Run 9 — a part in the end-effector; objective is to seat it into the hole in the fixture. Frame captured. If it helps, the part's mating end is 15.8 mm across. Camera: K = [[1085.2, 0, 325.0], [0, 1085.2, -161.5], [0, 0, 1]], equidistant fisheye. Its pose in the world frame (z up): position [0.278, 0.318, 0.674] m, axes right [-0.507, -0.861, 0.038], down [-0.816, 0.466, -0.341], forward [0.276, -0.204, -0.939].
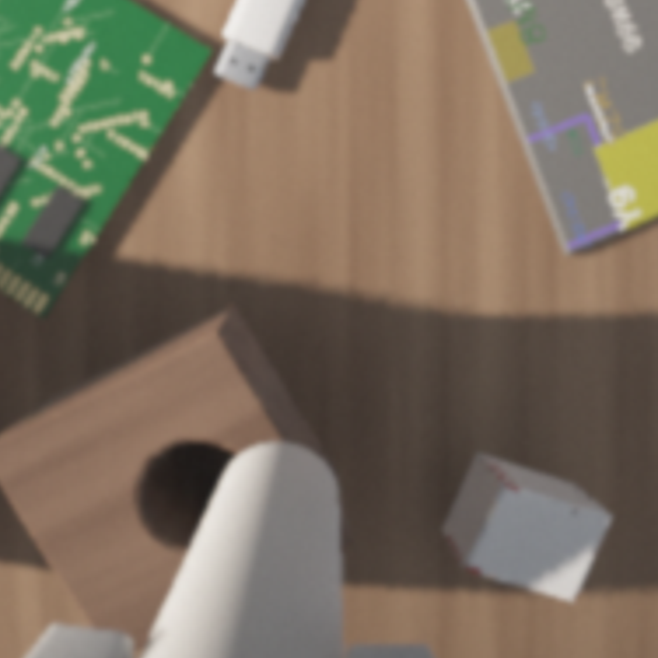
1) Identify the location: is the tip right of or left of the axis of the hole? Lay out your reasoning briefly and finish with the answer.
Tip at [279, 495], hole at [198, 498]
Gap along the axis ≈ 2.1 mm
Pushed straight in, it lands at [279, 491]
Its miss has a component of 81.0 px right
Scale that way ≈ 7.27 px/mm
Offset = 81.0 / 7.27 = 11.1 mm
=> Right

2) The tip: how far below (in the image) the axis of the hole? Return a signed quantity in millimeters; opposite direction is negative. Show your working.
Tip at [279, 495], hole at [198, 498]
Gap along the axis ≈ 2.1 mm
Pushed straight in, it lands at [279, 491]
Its miss has a component of 8.4 px up in the image
Scale that way ≈ 6.62 px/mm
Offset = 8.4 / 6.62 = 1.3 mm
=> -1.3

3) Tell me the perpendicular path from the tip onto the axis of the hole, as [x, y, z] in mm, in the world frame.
[4.6, 10.2, 0.0]

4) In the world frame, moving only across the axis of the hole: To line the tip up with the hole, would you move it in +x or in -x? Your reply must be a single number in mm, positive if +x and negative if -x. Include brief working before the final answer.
Move right ≈ -11.1 mm, along [-0.51, -0.86, 0.00]
Move down in the image ≈ 1.3 mm, along [-0.86, 0.51, 0.00]
x: -11.1 × -0.51 + 1.3 × -0.86 = 4.5 mm
=> 4.5

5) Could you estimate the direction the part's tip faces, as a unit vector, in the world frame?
[-0.04, -0.03, -1.00]

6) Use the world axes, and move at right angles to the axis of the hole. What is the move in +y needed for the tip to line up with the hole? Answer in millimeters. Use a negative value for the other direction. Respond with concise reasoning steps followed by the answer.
Move right ≈ -11.1 mm, along [-0.51, -0.86, 0.00]
Move down in the image ≈ 1.3 mm, along [-0.86, 0.51, 0.00]
y: -11.1 × -0.86 + 1.3 × 0.51 = 10.2 mm
=> 10.2

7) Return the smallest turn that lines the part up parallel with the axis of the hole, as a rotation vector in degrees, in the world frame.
[2, -2, 0]

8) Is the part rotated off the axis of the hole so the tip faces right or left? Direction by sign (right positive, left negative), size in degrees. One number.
2

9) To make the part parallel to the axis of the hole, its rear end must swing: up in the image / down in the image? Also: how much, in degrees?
Down, 1 degree

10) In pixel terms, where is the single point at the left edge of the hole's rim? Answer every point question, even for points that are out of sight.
[138, 495]

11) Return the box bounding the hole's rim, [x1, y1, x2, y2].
[138, 442, 259, 552]

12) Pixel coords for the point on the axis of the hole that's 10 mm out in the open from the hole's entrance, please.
[193, 516]

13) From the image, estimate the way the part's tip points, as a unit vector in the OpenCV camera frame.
[0.00, 0.36, 0.93]
